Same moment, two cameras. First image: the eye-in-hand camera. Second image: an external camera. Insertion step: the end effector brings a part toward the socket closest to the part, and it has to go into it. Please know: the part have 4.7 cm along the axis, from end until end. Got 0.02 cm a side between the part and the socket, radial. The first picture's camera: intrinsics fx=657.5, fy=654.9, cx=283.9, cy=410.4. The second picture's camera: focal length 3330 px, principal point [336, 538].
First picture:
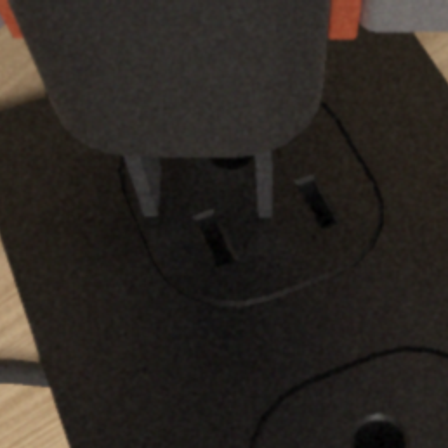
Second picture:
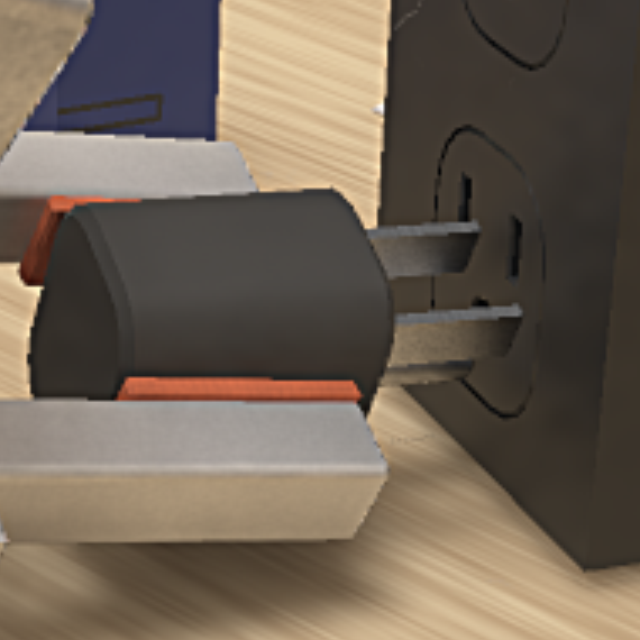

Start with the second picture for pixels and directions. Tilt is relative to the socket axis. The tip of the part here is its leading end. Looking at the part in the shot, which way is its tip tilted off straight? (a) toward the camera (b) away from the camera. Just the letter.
b
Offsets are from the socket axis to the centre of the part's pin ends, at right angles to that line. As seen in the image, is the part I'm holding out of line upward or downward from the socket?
downward
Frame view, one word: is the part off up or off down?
down
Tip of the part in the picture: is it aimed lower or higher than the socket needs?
lower
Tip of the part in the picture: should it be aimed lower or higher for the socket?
higher
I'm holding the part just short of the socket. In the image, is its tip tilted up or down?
Down
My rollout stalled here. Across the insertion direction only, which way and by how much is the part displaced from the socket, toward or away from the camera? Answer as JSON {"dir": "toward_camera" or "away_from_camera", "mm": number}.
{"dir": "toward_camera", "mm": 1}
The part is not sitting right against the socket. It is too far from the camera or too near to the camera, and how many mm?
Too near to the camera, by 1 mm.
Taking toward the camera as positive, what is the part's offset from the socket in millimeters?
1 mm
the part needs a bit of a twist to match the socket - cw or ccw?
ccw
